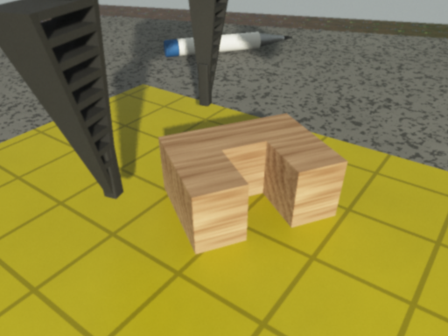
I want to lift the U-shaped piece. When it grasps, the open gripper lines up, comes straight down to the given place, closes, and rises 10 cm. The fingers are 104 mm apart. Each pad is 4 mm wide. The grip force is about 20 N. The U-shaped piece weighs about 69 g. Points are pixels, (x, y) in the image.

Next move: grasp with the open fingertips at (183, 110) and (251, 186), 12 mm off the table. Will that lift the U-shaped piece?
Yes
